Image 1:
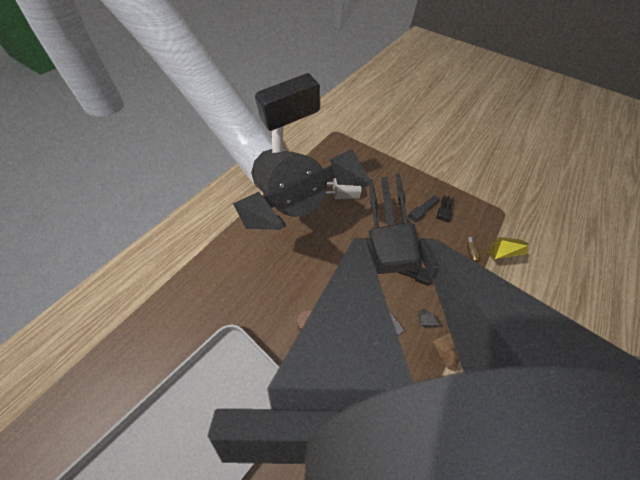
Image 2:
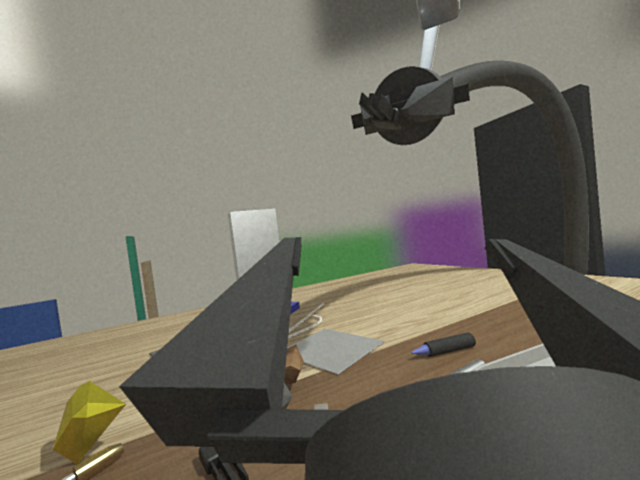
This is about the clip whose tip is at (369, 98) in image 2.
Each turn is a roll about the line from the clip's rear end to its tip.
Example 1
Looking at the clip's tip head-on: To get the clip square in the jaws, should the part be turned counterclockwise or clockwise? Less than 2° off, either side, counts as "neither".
Counterclockwise
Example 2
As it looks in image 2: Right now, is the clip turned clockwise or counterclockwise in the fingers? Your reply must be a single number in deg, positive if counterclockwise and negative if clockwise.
-18
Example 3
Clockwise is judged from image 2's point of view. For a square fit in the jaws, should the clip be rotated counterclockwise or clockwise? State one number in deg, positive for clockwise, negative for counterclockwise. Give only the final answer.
-18
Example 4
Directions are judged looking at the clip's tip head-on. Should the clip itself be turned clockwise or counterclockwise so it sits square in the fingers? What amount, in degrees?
Counterclockwise, 18°
